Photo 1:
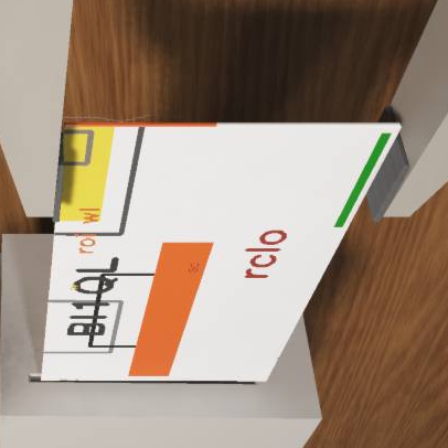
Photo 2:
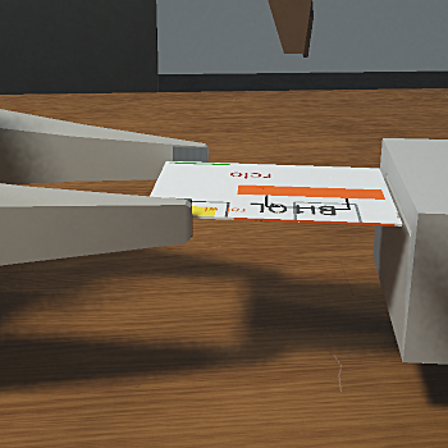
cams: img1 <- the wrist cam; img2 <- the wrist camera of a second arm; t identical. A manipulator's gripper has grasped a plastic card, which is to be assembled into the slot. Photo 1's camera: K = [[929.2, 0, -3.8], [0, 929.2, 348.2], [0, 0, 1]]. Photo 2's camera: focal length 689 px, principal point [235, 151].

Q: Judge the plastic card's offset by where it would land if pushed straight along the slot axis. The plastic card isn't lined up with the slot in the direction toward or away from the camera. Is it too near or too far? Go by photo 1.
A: Too near
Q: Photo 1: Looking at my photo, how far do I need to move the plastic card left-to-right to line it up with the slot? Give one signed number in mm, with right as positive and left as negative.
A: -2 mm
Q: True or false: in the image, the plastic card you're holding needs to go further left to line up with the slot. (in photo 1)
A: True
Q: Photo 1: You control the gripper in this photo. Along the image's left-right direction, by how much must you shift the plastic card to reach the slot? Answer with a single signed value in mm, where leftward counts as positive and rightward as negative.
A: +2 mm
